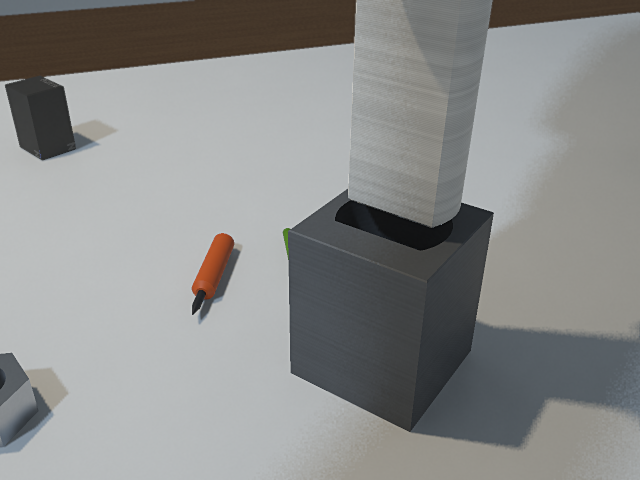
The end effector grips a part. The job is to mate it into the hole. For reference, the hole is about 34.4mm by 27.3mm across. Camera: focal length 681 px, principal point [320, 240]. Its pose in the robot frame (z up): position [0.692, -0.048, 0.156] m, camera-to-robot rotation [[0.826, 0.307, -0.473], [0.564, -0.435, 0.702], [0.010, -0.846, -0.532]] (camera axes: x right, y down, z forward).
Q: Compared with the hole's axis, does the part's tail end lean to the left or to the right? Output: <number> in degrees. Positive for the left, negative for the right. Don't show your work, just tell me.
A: -1
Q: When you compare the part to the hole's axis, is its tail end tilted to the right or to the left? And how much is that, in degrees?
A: 1° right
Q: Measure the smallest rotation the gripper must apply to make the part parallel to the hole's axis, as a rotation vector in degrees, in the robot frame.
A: [-2, -2, 0]
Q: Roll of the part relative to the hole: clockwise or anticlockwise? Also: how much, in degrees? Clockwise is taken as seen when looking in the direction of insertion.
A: 1° anticlockwise
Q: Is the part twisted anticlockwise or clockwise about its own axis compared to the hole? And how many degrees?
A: 1° anticlockwise
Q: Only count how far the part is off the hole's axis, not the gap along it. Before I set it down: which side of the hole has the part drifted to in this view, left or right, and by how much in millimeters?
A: Right, 2 millimeters
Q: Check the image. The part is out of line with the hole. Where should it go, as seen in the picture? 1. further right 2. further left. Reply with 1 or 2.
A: 2
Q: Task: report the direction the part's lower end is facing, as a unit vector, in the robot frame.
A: [-0.03, 0.03, -1.00]
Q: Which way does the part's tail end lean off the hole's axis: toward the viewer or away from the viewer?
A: toward
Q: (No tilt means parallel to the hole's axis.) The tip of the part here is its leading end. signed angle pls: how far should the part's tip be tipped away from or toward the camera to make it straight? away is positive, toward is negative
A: -2°
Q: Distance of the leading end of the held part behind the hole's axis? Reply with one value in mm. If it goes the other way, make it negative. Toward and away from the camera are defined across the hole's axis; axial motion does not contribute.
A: 5
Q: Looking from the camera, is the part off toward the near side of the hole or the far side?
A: Far side
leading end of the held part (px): [403, 201]
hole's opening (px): [393, 220]
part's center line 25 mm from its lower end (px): [411, 123]
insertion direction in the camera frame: [-0.01, 0.85, 0.53]
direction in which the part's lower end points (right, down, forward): [-0.01, 0.82, 0.57]
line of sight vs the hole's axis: 60°
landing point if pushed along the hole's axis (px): [402, 212]
